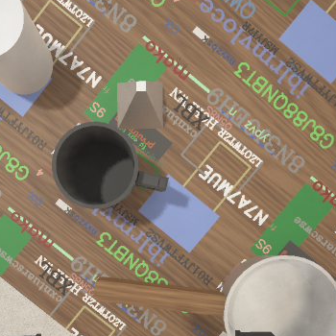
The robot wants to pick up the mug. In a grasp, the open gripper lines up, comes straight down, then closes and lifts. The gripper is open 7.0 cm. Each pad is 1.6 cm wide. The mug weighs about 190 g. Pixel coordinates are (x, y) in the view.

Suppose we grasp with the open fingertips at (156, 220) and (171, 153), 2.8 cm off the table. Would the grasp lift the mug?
Yes
